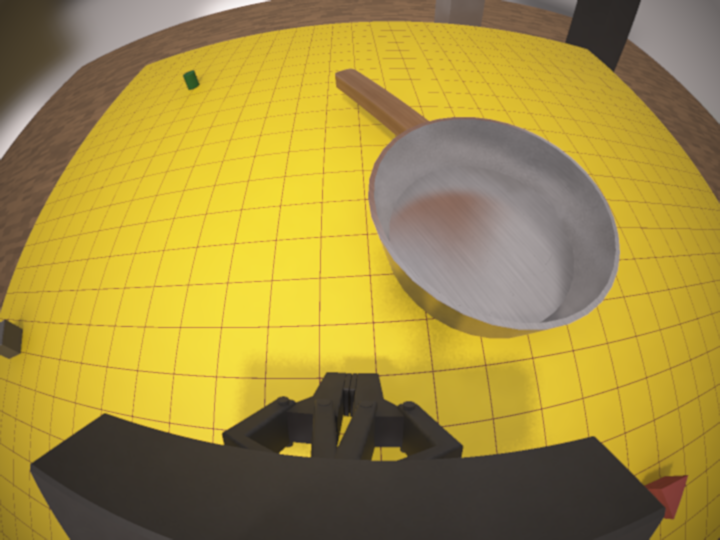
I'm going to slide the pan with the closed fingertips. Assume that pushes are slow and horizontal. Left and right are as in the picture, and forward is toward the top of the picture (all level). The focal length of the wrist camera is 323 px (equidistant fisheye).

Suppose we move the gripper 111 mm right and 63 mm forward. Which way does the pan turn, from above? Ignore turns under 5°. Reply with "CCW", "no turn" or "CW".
CCW

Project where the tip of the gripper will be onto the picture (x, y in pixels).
(542, 263)

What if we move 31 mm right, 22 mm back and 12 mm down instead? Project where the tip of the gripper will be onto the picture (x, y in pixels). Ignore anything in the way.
(418, 431)

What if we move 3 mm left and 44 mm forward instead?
(347, 299)
